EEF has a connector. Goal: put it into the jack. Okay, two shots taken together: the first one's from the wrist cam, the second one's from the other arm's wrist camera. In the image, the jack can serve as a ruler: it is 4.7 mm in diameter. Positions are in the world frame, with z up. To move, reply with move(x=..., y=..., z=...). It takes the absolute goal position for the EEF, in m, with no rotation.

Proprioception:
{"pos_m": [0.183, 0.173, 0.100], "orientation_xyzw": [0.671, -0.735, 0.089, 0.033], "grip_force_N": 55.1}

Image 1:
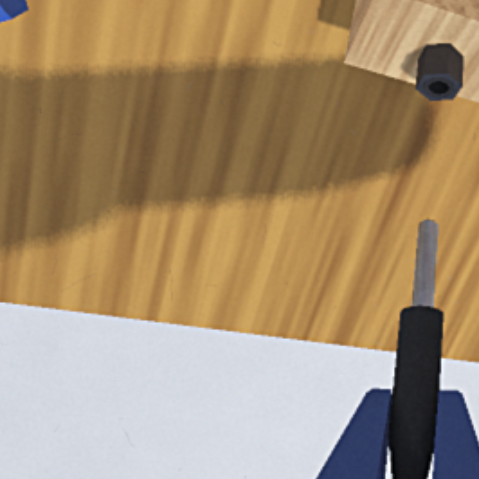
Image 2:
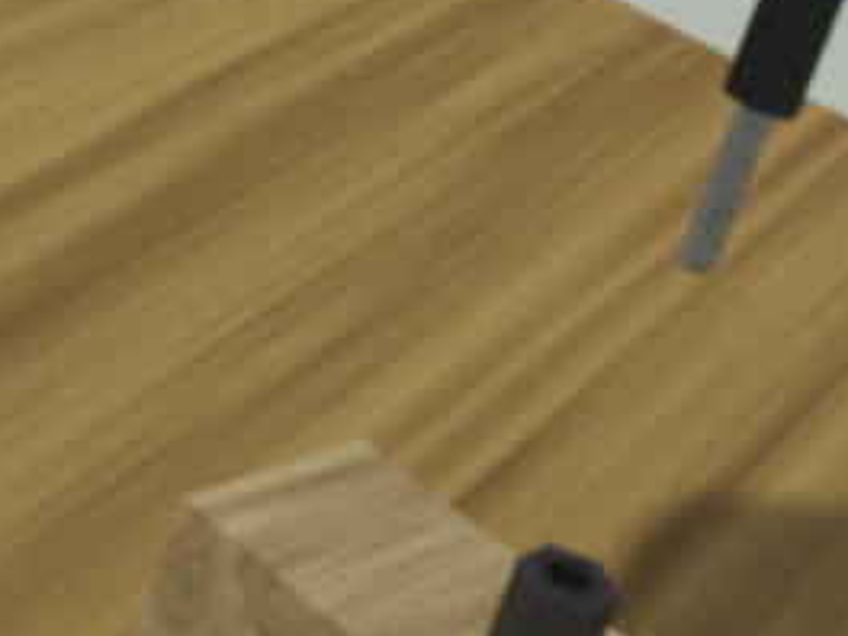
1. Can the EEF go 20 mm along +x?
move(x=0.203, y=0.173, z=0.100)
